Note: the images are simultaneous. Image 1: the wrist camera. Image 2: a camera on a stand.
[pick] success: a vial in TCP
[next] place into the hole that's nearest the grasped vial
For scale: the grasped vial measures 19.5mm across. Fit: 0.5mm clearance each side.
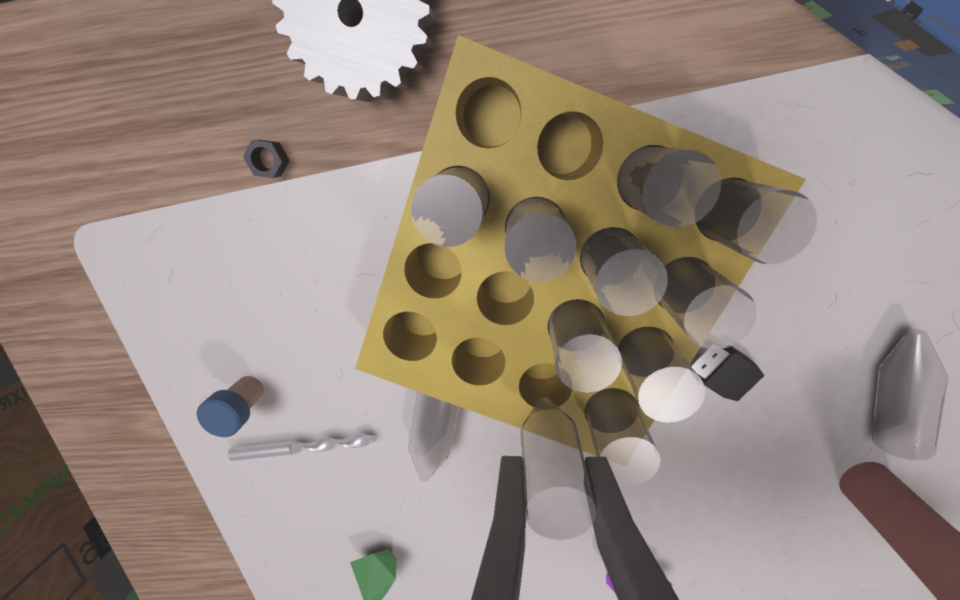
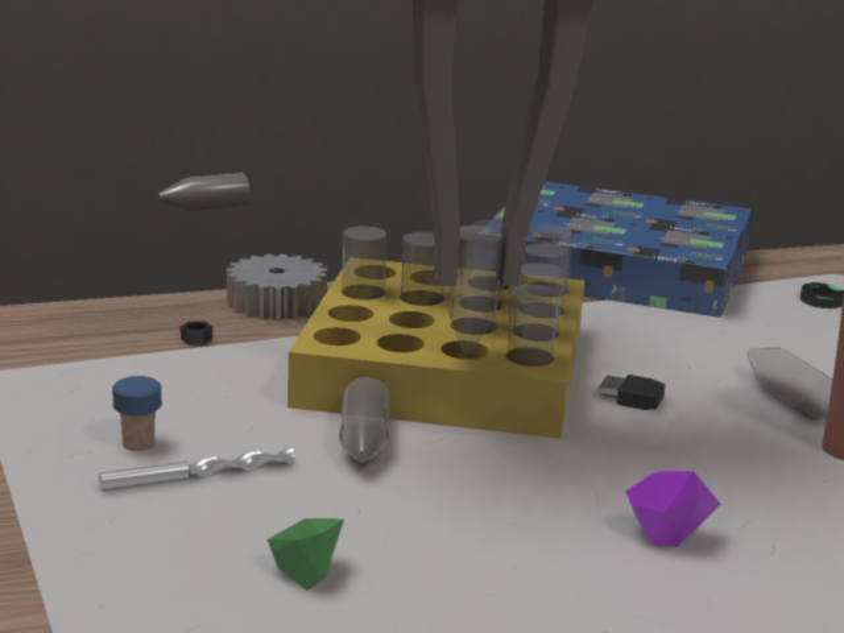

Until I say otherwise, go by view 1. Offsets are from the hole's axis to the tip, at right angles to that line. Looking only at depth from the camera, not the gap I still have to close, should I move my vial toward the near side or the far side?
Toward the near side.
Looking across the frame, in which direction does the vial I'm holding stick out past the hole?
To the left.
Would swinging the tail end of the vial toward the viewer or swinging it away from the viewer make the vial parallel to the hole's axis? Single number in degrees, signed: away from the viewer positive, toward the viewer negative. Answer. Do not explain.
-2
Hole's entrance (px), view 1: [545, 386]
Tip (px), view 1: [544, 402]
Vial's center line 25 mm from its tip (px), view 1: [550, 447]
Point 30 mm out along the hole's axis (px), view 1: [551, 436]
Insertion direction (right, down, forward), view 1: [0.07, -0.35, 0.93]
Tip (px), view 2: [467, 351]
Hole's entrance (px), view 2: [464, 349]
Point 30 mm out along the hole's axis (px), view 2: [468, 282]
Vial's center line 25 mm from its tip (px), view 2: [472, 295]
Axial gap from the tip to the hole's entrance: 0.2 cm
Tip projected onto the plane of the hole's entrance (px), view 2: [467, 355]
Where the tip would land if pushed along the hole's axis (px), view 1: [544, 400]
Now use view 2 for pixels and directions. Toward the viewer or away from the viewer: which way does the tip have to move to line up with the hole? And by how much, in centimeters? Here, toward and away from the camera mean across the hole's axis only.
Away, 0.6 cm
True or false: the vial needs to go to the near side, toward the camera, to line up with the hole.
False
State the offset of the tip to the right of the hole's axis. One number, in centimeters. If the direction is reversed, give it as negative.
0.1
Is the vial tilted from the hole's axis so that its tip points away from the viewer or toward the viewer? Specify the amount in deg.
Away, 1°
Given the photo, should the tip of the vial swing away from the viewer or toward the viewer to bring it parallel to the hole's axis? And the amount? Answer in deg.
Toward, 1°
